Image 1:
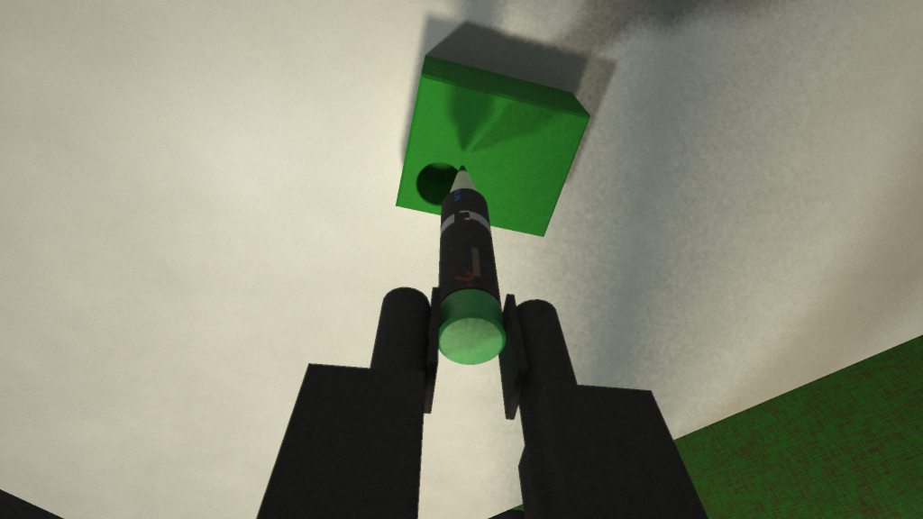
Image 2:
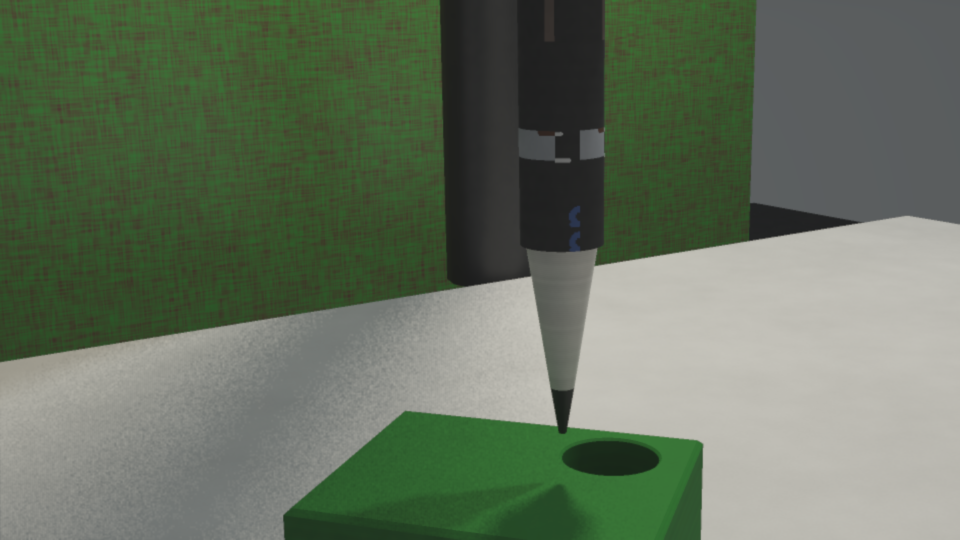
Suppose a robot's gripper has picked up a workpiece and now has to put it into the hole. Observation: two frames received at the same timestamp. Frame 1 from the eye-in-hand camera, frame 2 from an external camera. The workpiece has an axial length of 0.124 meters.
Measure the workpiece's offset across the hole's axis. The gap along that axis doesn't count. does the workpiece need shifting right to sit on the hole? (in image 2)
yes
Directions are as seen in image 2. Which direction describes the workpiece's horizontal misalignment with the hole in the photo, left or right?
Left
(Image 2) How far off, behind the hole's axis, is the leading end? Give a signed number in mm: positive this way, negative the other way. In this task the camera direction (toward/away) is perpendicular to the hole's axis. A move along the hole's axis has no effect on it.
-14
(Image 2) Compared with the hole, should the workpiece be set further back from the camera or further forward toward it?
Further back
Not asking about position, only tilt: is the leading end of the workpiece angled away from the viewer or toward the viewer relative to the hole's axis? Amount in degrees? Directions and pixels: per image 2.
0°
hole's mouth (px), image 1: (439, 184)
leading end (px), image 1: (462, 167)
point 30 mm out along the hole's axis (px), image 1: (438, 211)
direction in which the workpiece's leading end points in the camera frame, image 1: [-0.02, -0.54, 0.84]
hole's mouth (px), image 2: (610, 456)
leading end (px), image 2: (562, 432)
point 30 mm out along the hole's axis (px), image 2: (611, 339)
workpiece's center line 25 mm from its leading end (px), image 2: (562, 329)
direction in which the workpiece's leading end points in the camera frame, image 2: [0.02, 0.98, 0.22]
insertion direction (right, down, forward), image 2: [0.02, 0.98, 0.22]
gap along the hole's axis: 11 mm
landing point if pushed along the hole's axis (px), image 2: (562, 478)
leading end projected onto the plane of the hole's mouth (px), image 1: (461, 158)
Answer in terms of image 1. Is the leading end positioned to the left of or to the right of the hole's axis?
right
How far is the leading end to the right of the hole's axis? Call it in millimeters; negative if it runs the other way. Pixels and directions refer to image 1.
11
